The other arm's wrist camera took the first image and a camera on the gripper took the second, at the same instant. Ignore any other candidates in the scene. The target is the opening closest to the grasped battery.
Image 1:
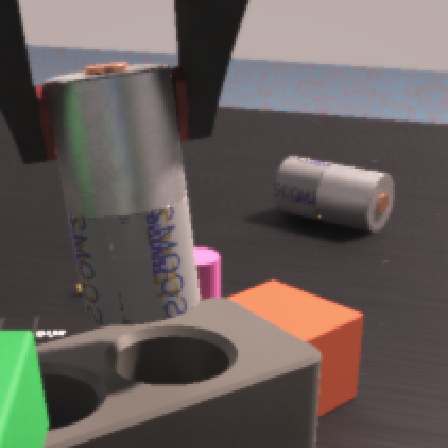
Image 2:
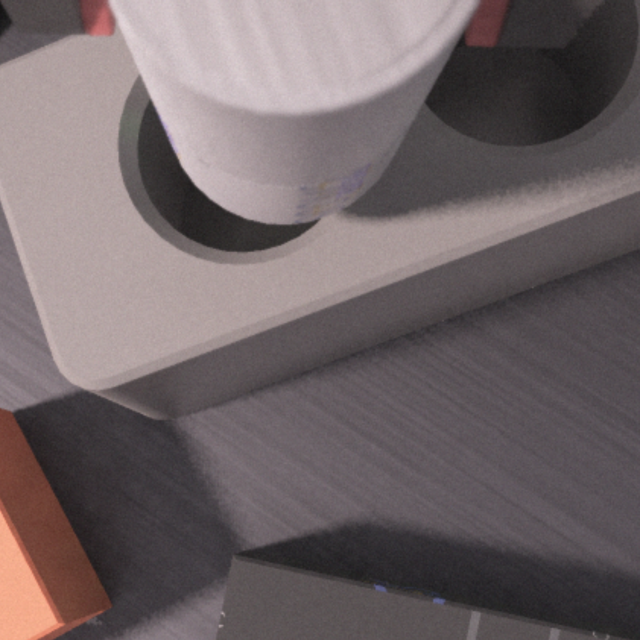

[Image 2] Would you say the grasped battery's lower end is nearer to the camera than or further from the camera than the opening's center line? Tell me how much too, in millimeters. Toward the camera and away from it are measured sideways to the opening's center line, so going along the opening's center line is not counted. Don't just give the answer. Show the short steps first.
Image 2: leading end at [285, 103], opening at [243, 138]
Image 1: leading end at [143, 306], opening at [171, 353]
Let g be the gap along the axis, d the offset away from image 2's camera, and s the offset to the right in image 2
s ≈ 5.6 mm
In image 2 it looks 1.8 mm out along the axis: 0.36 g + 0.93 d - 0.06 s = 1.8
In image 1 it looks 10.7 mm out along the axis: 0.89 g - 0.4 d - 0.2 s = 10.7
Solving: g = 12.2 mm, d = -2.4 mm
Final answer: nearer, 2.4 mm
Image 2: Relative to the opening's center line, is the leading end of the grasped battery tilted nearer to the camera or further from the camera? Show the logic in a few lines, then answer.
Leading end at [285, 103]
20 mm back along its center line: [288, 46]
If it were straight, that would be at [268, 18]
The difference has a component of 31.9 px nearer to the camera
At about 10.74 px/mm, that's 31.9 / 10.74 = 3.0 mm
Its rear end leans asin(3.0 / 20) = 9° that way, so its leading end points further from the camera
Final answer: further
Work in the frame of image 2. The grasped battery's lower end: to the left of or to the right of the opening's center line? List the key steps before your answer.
Leading end at [285, 103], opening at [243, 138]
Gap along the axis ≈ 12.2 mm
Pushed straight in, it lands at [293, 142]
Its miss has a component of 47.2 px to the right
Scale that way ≈ 8.4 px/mm
Offset = 47.2 / 8.4 = 5.6 mm
Final answer: right
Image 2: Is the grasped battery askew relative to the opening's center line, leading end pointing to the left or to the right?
left
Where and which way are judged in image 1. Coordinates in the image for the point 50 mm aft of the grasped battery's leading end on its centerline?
[106, 72]
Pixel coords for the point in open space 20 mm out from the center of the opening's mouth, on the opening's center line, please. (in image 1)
[169, 272]
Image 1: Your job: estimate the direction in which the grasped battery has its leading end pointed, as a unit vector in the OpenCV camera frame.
[0.11, 0.91, 0.41]
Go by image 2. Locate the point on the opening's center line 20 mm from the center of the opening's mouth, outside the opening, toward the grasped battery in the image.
[220, 69]
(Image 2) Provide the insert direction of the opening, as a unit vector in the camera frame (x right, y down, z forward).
[0.14, 0.05, 0.99]
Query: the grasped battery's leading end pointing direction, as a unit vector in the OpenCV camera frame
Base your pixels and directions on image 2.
[0.05, -0.08, 1.00]
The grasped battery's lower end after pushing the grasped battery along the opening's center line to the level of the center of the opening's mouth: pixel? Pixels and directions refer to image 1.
[145, 355]
